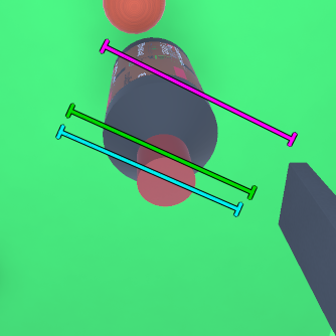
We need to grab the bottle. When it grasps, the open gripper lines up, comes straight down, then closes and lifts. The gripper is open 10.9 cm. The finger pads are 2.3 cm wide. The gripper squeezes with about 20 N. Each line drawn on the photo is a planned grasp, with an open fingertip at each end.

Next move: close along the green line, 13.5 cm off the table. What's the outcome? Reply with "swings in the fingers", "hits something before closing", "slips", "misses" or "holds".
holds
